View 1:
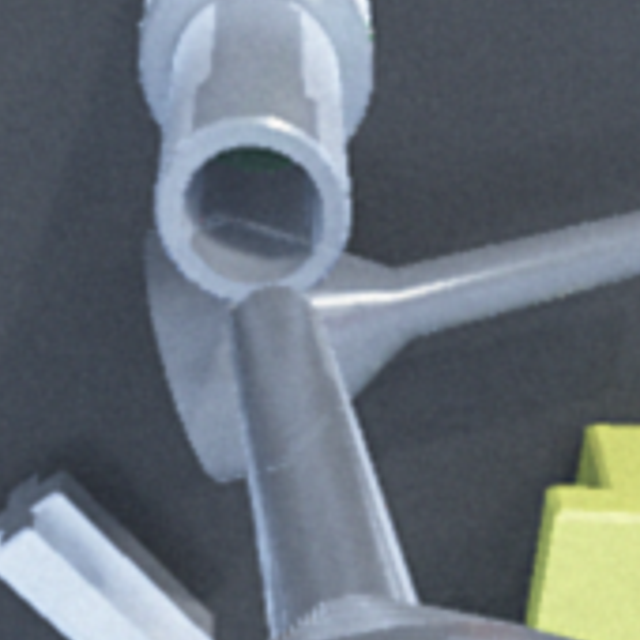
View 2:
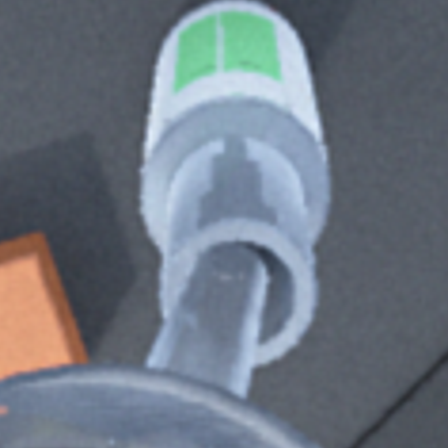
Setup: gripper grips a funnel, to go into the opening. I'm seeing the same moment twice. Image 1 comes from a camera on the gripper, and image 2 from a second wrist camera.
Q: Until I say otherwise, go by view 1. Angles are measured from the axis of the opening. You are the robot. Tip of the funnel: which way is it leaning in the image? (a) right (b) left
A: b
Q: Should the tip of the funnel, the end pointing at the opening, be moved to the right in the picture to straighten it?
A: Yes
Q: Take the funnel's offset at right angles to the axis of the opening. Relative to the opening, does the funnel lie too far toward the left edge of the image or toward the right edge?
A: It lies too far toward the right edge.
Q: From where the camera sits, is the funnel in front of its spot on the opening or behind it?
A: behind
